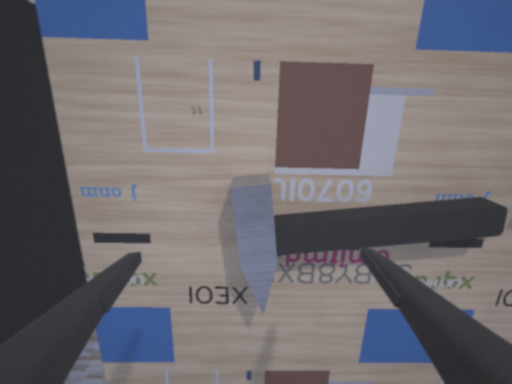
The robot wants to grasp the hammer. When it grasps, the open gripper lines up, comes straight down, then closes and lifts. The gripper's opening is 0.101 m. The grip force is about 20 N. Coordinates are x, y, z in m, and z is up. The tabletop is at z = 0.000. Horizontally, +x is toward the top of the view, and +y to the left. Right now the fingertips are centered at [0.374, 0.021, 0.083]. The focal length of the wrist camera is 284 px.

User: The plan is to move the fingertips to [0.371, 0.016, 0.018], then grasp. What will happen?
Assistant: It's held firmly, and lifts cleanly.

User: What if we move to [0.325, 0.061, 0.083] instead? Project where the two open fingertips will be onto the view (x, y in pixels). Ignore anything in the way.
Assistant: [74, 341] and [272, 337]

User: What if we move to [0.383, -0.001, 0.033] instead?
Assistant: [205, 199] and [367, 197]
